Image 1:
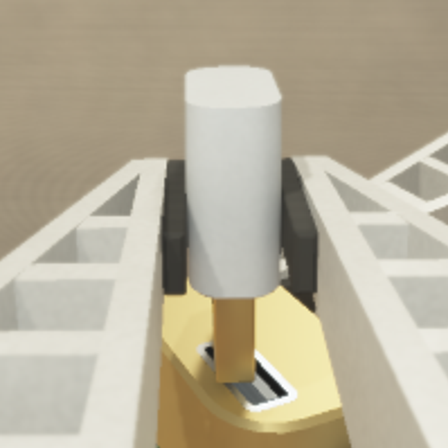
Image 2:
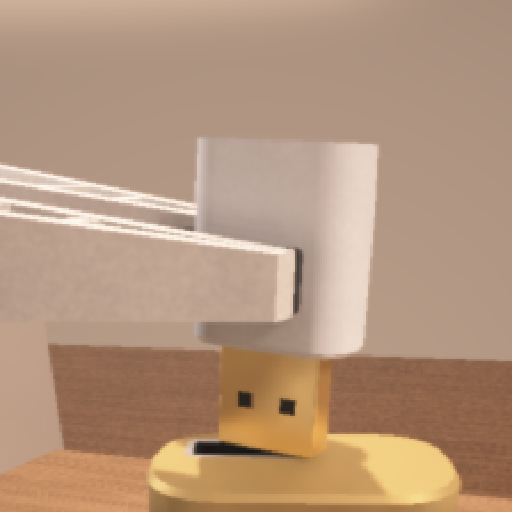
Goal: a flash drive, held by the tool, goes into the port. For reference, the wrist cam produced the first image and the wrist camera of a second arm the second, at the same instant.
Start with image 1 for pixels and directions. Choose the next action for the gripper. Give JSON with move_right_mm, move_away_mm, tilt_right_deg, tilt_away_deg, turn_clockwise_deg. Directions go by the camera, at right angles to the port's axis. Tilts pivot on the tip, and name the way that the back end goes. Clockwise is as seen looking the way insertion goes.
{"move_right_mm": 1.4, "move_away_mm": -2.6, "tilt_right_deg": 1, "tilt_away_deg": -2, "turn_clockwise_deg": -25}
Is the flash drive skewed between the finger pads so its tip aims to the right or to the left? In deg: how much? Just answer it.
0°
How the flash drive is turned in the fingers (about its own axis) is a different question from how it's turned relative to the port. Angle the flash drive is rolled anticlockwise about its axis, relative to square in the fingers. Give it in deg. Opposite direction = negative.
0
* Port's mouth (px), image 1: [244, 370]
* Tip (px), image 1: [232, 354]
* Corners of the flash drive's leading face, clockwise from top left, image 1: [212, 328], [248, 328], [255, 384], [214, 384]
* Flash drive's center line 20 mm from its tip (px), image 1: [231, 197]
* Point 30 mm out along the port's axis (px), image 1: [248, 125]
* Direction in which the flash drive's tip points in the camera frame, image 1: [0.03, 0.96, 0.27]
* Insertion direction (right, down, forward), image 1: [0.02, 0.95, 0.30]
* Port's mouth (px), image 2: [246, 448]
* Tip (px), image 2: [272, 446]
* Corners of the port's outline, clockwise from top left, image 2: [195, 441], [298, 442], [300, 456], [191, 455]
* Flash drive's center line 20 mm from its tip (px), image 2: [280, 270]
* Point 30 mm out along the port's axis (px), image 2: [246, 175]
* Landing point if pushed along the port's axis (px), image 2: [272, 448]
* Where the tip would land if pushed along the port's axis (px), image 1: [232, 357]
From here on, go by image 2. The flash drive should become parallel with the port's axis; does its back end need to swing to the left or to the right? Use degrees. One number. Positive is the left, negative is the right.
+2
